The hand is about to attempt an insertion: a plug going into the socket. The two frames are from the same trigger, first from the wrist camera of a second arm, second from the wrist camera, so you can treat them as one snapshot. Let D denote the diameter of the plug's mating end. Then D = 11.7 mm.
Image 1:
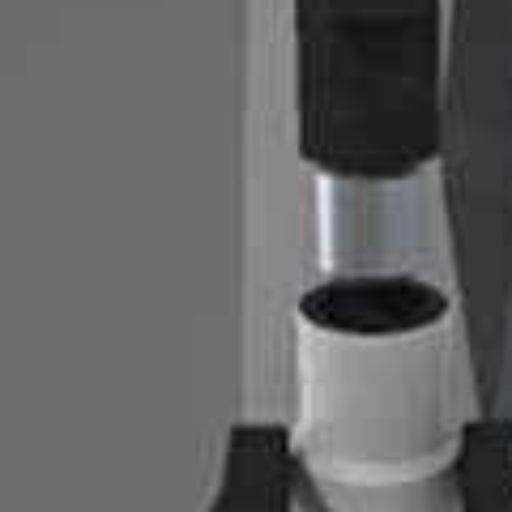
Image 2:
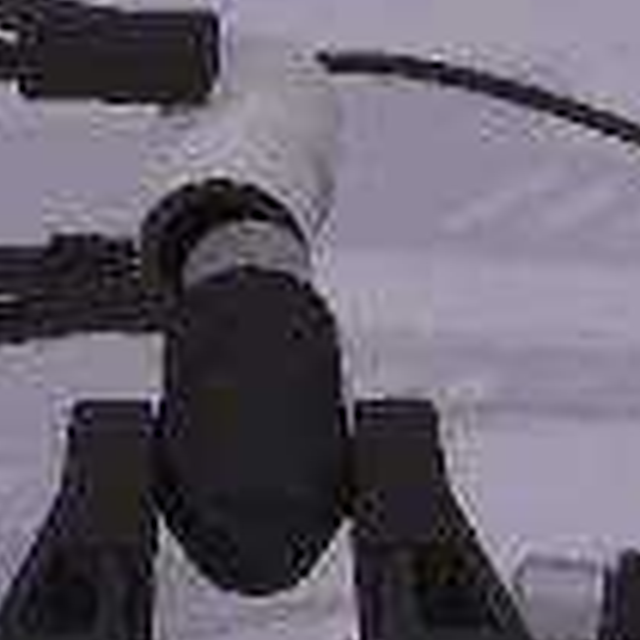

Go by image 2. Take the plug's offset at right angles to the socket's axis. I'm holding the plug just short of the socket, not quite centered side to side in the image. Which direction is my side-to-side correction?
Leftward.
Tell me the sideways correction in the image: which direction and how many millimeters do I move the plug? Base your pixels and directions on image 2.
Left, 3 mm
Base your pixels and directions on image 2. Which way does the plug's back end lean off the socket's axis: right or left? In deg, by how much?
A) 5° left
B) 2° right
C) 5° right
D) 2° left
C
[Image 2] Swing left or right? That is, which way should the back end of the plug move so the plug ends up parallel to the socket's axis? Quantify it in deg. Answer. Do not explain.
5° left
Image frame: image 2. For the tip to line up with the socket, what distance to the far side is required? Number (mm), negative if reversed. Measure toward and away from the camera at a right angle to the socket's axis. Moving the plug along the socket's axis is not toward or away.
1
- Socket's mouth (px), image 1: [373, 304]
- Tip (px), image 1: [371, 277]
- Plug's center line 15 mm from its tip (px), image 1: [369, 143]
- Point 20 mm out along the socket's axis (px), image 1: [370, 127]
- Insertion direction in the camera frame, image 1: [0.04, 0.89, 0.46]
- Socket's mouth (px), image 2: [221, 258]
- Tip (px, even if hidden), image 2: [249, 268]
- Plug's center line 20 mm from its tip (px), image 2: [252, 381]
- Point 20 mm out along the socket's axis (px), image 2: [199, 367]
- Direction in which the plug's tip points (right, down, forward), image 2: [0.04, -0.52, 0.86]
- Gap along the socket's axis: 2 mm
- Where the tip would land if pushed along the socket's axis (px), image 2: [251, 258]
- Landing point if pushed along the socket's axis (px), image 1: [371, 294]
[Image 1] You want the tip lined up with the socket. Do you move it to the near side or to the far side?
Near side
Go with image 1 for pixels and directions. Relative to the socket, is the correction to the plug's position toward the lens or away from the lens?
Toward the lens
